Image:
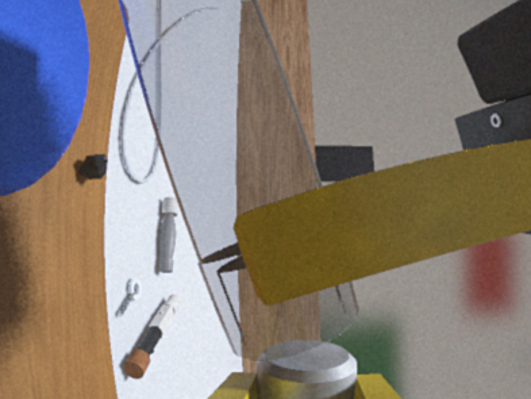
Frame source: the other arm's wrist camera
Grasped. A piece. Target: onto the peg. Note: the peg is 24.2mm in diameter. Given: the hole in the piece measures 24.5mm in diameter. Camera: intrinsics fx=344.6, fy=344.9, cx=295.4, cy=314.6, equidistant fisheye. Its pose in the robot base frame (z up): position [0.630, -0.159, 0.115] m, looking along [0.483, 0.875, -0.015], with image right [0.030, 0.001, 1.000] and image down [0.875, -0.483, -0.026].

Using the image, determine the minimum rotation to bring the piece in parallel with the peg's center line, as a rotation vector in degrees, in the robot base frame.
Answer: [4, 18, -5]
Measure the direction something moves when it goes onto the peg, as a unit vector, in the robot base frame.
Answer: [0.97, -0.24, -0.05]
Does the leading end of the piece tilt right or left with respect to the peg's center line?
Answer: Right
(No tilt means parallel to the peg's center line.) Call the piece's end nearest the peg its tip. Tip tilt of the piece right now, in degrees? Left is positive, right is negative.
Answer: -18°
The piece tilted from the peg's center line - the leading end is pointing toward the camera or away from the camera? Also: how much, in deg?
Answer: 6° away
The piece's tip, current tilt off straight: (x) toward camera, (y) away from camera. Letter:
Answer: y
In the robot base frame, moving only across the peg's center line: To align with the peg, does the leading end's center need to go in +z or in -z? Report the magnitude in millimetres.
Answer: 3.2 mm +z
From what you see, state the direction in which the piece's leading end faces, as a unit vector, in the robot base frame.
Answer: [0.95, -0.15, 0.27]
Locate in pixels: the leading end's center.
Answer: (294, 325)
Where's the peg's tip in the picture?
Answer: (307, 353)
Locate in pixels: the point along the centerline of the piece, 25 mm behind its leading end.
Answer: (259, 221)
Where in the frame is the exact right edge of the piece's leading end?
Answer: (358, 307)
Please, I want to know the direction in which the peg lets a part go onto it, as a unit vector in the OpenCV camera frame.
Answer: [-0.02, 0.97, 0.25]
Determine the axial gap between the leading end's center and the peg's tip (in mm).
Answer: 6.9
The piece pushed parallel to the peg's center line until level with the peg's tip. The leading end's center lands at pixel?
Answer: (293, 353)
